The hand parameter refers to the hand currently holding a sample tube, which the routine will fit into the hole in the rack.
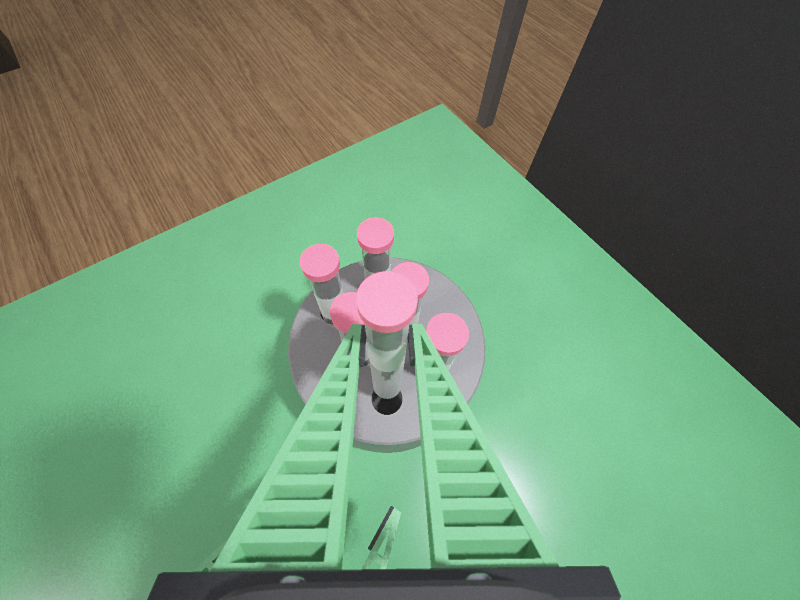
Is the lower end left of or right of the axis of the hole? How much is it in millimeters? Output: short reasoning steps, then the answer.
Lower end at (387, 384), hole at (387, 398)
Gap along the axis ≈ 6.0 mm
Pushed straight in, it lands at (387, 387)
Its miss has a component of 0.0 px right
Scale that way ≈ 1.62 px/mm
Offset = 0.0 / 1.62 = 0.0 mm
Answer: 0.0 mm

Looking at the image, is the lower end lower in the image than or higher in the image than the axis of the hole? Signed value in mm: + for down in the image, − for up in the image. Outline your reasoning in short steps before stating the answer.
Lower end at (387, 384), hole at (387, 398)
Gap along the axis ≈ 6.0 mm
Pushed straight in, it lands at (387, 387)
Its miss has a component of 11.6 px up in the image
Scale that way ≈ 1.63 px/mm
Offset = 11.6 / 1.63 = 7.1 mm
Answer: -7.1
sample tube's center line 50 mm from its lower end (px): (387, 359)
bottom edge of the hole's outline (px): (386, 415)
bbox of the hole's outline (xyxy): [371, 383, 402, 414]
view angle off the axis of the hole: 12 degrees
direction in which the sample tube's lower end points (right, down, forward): [-0.02, 0.45, 0.89]
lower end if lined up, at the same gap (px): (387, 396)
